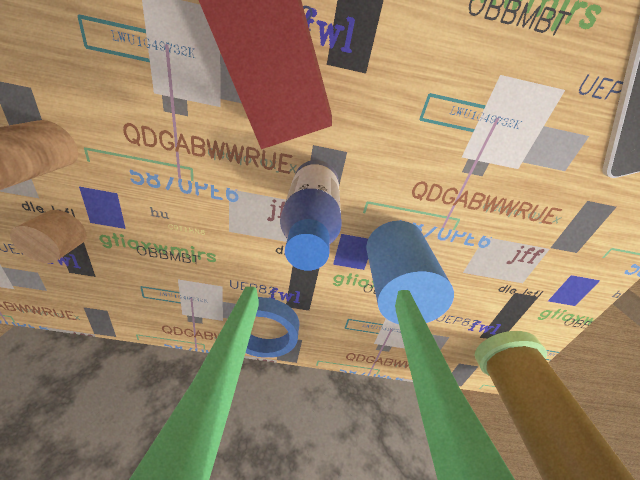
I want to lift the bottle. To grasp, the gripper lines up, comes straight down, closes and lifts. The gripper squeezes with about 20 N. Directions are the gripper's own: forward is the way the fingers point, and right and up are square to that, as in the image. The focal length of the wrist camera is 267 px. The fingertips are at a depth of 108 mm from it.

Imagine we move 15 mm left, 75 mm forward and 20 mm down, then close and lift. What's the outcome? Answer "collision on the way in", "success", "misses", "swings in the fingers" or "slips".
success

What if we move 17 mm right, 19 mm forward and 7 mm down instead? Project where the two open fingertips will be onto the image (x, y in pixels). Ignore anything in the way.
[304, 277] and [422, 280]

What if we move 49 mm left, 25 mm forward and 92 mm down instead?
[211, 368] and [294, 370]
